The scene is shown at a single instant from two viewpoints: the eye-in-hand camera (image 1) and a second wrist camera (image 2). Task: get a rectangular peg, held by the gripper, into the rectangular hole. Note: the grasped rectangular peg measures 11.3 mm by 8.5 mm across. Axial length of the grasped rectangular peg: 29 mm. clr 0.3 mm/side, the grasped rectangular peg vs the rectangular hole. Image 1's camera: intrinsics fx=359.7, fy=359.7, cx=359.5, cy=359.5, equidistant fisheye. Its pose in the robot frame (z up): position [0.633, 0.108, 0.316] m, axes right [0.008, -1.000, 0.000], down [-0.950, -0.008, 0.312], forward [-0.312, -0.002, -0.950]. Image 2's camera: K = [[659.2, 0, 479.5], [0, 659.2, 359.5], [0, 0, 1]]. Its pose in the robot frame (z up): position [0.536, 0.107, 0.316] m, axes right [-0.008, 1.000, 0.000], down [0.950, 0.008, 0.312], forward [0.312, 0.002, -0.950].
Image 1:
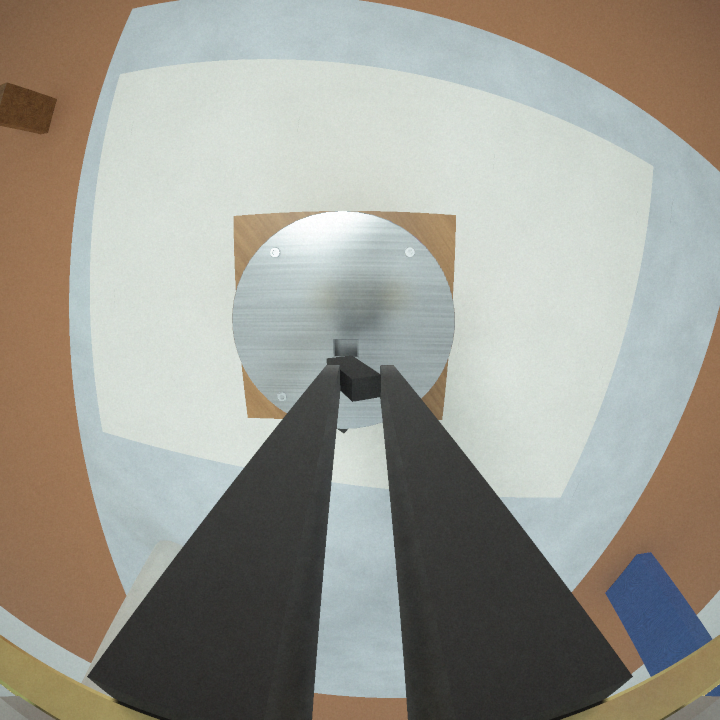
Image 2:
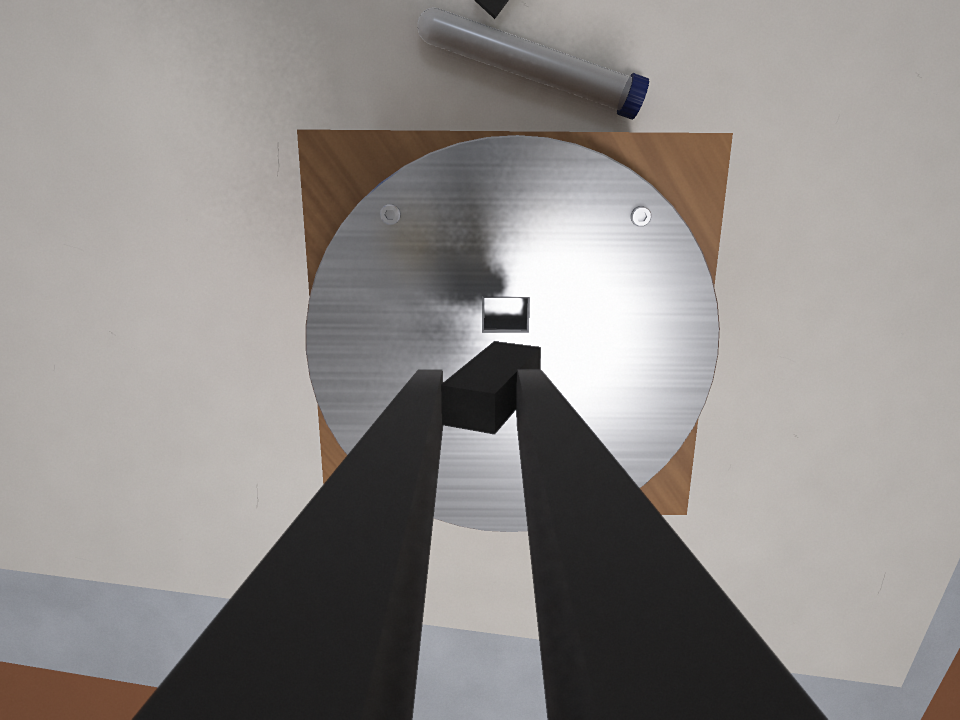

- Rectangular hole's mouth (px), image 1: (346, 348)
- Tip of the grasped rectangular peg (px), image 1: (339, 366)
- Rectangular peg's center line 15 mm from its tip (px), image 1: (352, 377)
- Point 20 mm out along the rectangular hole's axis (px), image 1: (344, 360)
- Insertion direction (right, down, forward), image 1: [0.00, -0.31, 0.95]
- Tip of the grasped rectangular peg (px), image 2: (517, 361)
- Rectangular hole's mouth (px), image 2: (505, 314)
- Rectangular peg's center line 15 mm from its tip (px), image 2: (493, 384)
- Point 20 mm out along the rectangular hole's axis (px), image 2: (508, 334)
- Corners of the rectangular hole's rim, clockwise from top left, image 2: (484, 298), (528, 298), (527, 330), (484, 330)
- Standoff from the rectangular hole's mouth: 34.1 mm
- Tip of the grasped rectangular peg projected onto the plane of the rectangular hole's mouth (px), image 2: (510, 322)
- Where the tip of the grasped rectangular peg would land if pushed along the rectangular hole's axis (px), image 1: (343, 344)
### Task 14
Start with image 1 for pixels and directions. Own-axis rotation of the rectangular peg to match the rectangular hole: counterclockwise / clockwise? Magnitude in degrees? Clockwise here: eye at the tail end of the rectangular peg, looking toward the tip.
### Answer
0.5° clockwise
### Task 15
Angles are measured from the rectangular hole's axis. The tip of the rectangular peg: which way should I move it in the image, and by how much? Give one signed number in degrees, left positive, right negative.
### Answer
-22.0°
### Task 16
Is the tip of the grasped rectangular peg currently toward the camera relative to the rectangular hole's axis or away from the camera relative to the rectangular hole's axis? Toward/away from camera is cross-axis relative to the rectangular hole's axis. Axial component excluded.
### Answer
Toward
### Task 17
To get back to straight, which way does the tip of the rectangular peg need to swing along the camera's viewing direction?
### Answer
Toward the camera
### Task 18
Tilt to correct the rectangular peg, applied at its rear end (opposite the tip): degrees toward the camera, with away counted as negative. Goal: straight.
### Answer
-6.0°
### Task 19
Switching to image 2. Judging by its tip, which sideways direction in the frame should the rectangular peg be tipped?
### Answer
Left
